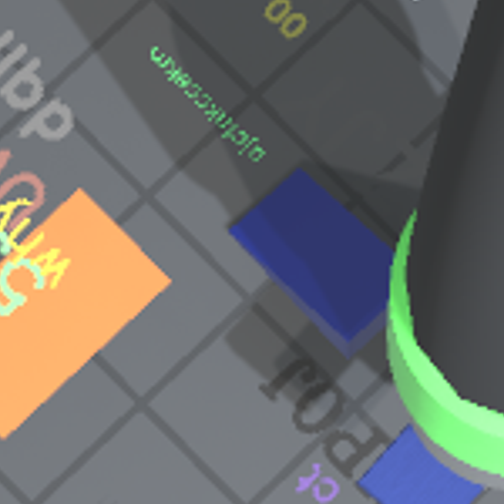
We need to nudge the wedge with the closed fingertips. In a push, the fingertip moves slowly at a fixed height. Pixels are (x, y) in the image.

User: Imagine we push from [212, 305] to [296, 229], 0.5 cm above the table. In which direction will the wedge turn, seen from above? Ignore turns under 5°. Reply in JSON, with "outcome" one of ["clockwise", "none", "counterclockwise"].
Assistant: {"outcome": "clockwise"}
